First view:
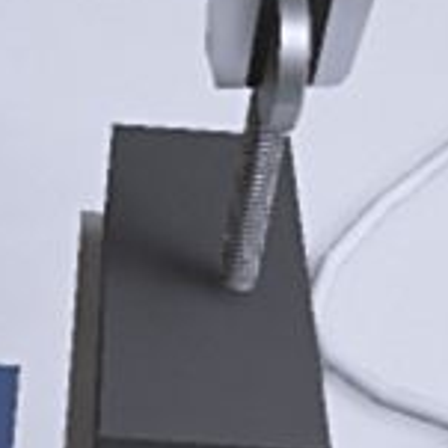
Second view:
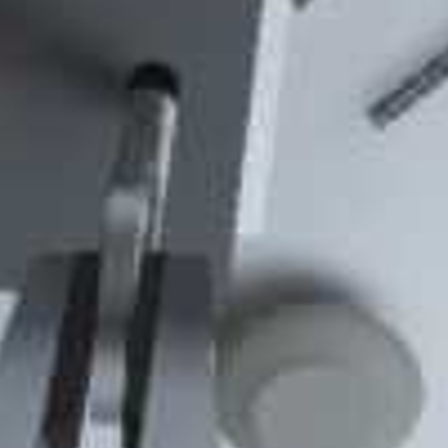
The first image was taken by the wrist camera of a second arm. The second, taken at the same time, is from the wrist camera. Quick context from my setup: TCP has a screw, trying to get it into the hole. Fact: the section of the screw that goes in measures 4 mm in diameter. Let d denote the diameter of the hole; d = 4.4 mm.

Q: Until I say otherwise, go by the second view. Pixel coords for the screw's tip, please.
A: (150, 108)

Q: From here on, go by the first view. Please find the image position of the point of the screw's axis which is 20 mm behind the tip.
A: (264, 132)

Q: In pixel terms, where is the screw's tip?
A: (237, 279)

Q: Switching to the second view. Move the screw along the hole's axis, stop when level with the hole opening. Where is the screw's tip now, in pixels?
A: (151, 101)

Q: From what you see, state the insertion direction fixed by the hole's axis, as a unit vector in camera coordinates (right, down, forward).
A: [0.00, -0.57, 0.82]

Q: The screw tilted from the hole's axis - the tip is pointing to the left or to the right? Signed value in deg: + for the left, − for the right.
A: -1

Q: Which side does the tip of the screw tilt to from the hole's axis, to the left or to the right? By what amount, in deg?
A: 1° right

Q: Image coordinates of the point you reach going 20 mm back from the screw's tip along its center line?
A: (130, 234)

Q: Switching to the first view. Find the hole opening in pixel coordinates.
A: (235, 277)

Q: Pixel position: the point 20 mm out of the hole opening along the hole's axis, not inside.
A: (264, 135)

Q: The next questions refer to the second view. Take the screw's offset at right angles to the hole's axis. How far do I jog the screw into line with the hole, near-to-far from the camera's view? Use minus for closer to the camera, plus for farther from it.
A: -1.5 mm

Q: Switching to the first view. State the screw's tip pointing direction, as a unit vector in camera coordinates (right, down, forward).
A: [-0.04, 0.76, 0.65]

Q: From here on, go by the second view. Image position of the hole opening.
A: (153, 85)

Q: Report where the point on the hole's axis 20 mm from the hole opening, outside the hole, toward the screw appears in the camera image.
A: (136, 215)

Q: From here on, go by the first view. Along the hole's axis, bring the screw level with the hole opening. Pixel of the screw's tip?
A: (235, 287)

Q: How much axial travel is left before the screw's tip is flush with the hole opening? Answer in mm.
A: 1.2 mm
